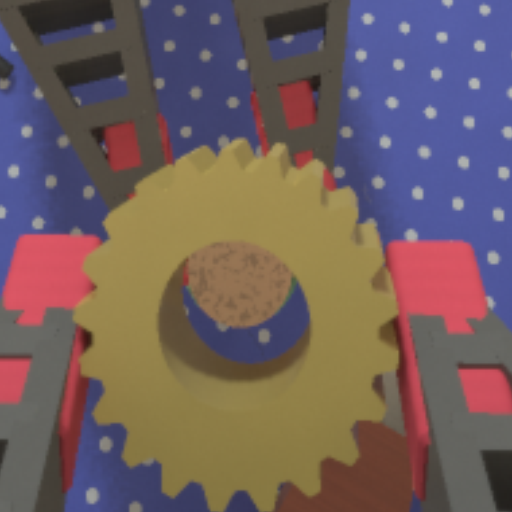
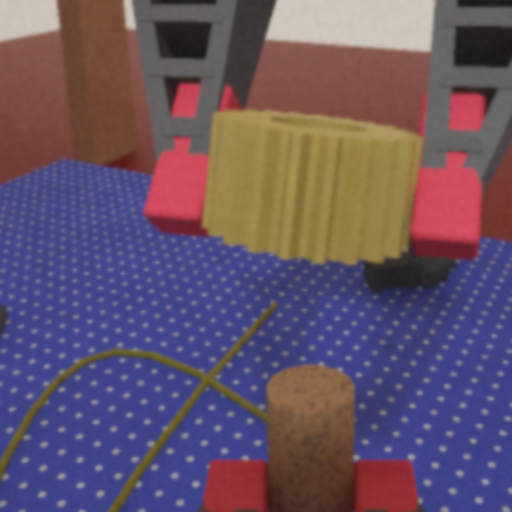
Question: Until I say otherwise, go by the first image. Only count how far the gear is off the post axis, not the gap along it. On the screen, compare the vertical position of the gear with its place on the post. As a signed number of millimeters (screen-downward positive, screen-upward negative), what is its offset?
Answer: +1.0 mm
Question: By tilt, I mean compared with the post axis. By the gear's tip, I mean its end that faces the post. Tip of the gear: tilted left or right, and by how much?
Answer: Right by 5°
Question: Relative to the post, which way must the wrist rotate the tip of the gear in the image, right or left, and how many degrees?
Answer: Left, 5 degrees
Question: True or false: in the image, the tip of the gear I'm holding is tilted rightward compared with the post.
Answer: True
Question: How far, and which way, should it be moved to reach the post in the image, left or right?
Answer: 0.9 mm left
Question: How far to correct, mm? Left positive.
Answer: 0.9 mm
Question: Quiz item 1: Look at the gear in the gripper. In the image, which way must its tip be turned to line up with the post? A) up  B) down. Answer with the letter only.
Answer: B
